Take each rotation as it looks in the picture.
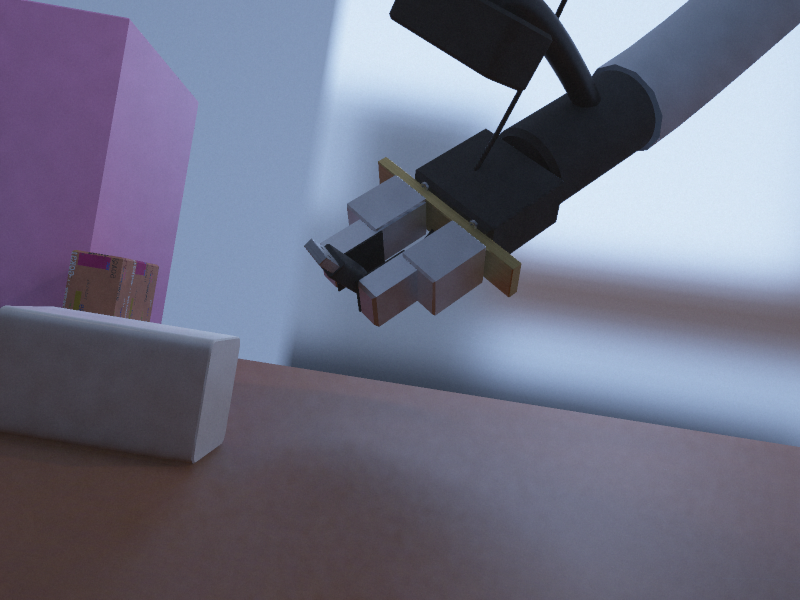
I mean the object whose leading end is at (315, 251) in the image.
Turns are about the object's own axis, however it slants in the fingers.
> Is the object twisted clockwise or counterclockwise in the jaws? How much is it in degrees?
clockwise, 7°

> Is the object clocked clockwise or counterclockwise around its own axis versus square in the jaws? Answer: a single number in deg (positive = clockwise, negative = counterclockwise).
+7

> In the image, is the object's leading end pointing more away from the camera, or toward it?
toward
